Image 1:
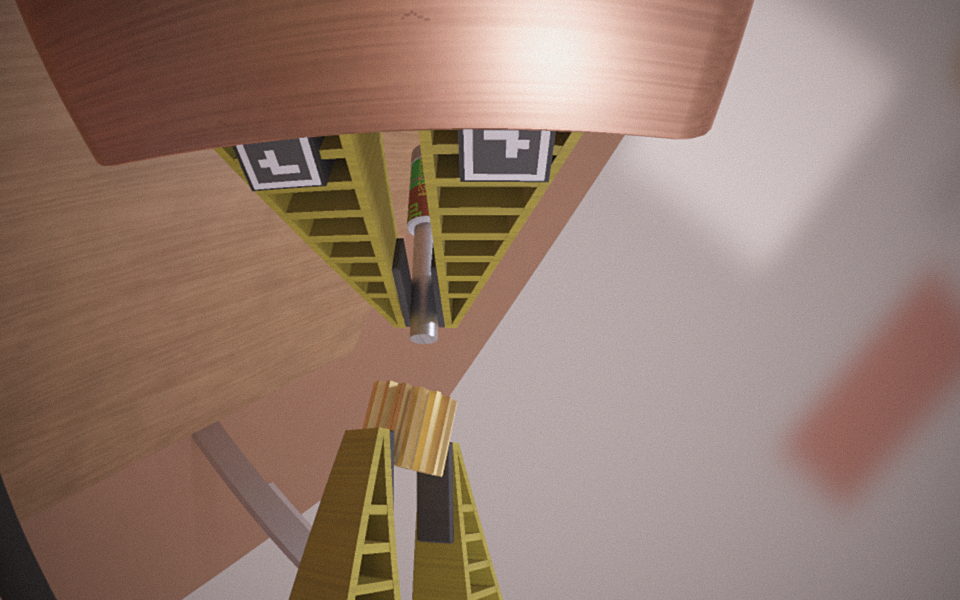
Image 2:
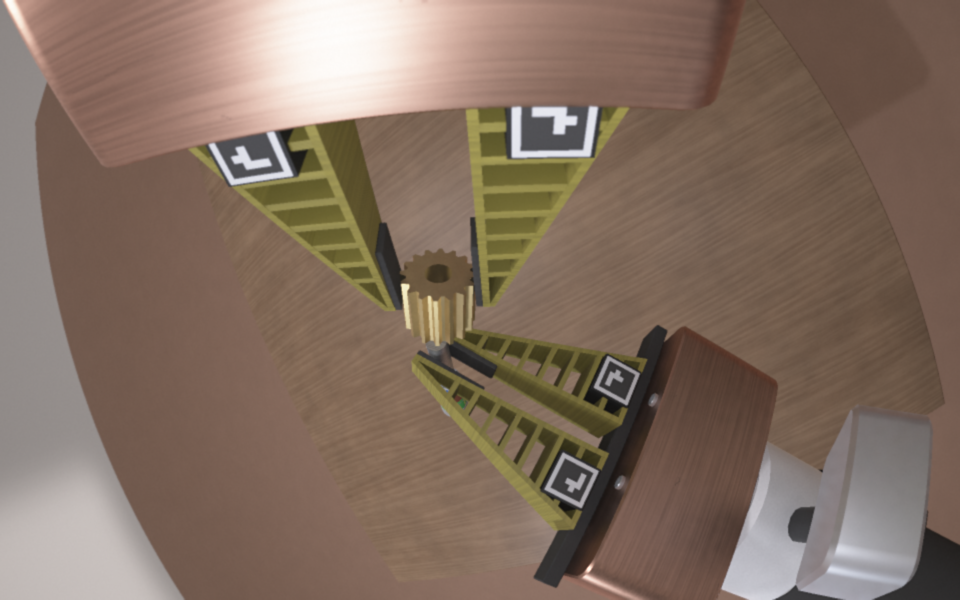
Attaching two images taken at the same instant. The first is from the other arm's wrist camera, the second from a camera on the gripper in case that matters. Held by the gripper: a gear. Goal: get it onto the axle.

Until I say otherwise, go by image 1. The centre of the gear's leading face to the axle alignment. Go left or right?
right

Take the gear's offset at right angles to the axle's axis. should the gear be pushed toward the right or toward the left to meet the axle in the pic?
toward the right

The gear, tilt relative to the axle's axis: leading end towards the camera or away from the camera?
towards

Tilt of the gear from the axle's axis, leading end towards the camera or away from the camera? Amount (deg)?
towards, 3 degrees

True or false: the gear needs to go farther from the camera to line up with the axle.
True

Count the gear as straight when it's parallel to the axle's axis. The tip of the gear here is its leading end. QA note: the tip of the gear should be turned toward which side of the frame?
Left
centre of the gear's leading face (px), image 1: (415, 393)
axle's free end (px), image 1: (423, 339)
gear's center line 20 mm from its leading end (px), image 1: (399, 463)
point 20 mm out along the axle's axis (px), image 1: (422, 405)
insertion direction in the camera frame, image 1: [-0.03, -0.91, 0.42]
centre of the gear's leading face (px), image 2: (439, 318)
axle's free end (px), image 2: (435, 340)
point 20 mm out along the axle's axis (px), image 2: (428, 313)
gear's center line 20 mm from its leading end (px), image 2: (438, 275)
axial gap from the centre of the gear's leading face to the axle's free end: 17.3 mm
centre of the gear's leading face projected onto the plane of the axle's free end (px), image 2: (445, 341)
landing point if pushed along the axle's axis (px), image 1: (416, 335)

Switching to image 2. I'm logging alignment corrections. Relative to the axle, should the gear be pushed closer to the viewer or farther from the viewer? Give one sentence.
It should be pushed farther from the viewer.

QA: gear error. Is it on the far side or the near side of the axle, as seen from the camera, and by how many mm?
Near side, 1.2 mm
